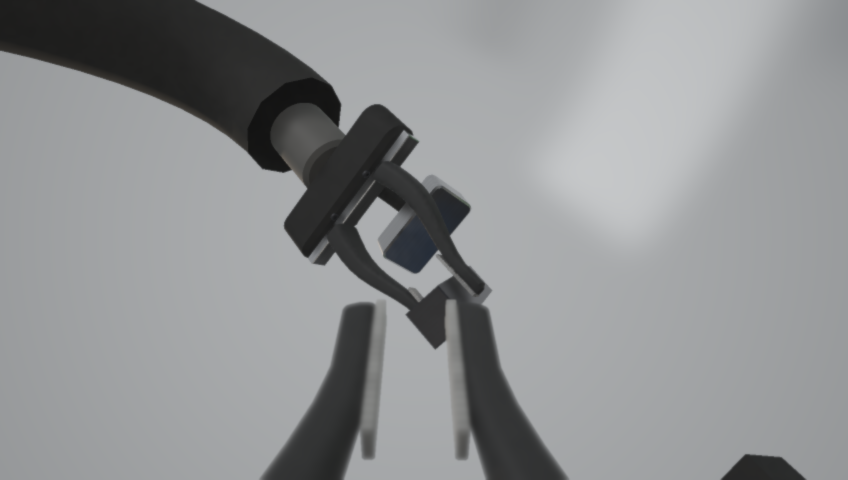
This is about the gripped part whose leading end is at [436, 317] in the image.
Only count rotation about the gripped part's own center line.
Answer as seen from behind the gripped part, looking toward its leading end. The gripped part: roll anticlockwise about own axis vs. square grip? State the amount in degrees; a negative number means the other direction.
7

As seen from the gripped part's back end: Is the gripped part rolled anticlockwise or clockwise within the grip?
anticlockwise

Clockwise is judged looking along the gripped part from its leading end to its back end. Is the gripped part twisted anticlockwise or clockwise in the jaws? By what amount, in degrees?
7 degrees clockwise

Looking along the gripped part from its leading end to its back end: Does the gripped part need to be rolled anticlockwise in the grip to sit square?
yes
